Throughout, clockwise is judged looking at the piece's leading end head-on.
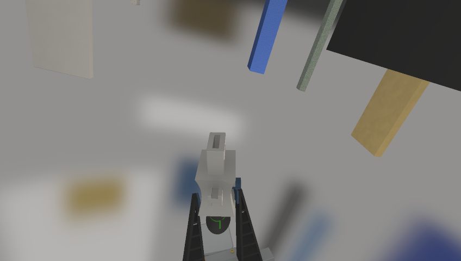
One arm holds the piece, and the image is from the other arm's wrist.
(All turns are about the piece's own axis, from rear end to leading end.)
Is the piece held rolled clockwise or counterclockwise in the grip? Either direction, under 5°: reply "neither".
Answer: clockwise
